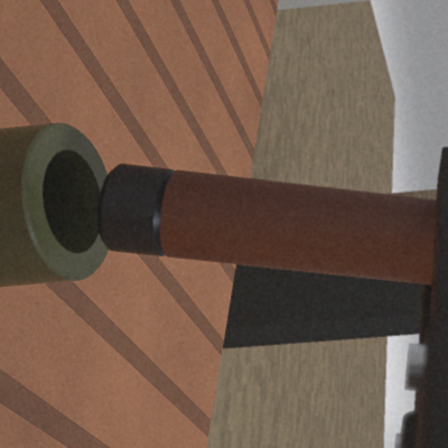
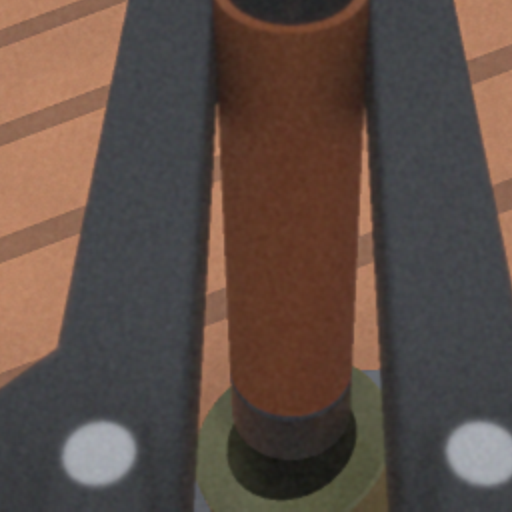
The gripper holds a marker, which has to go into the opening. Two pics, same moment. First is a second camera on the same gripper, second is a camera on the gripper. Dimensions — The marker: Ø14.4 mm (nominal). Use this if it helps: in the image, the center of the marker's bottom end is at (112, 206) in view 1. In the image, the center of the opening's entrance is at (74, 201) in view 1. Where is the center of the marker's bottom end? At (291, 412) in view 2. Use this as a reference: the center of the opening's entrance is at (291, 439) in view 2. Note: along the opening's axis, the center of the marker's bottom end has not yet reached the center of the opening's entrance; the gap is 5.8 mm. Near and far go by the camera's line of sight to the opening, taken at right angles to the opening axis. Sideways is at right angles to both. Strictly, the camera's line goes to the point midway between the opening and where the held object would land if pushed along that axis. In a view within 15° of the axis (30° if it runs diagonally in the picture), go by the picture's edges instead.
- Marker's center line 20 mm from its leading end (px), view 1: (237, 220)
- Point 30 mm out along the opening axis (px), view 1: (255, 185)
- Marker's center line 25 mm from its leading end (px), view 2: (291, 280)
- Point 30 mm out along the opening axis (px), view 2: (223, 289)
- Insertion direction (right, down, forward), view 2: [0.25, 0.73, 0.63]
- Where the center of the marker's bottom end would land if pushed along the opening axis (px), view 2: (302, 439)
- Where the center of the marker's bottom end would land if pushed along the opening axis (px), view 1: (77, 209)
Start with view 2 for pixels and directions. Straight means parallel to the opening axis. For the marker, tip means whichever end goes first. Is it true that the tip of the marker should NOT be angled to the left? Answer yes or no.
yes
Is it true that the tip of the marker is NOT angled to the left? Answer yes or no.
no
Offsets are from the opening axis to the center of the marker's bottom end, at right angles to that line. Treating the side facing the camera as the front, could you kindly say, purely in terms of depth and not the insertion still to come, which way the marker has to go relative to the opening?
Toward the back
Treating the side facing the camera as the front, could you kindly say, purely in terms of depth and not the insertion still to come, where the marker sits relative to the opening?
In front of it
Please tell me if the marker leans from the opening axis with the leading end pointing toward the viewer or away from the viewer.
Away
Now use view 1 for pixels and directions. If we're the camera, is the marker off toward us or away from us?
away from us
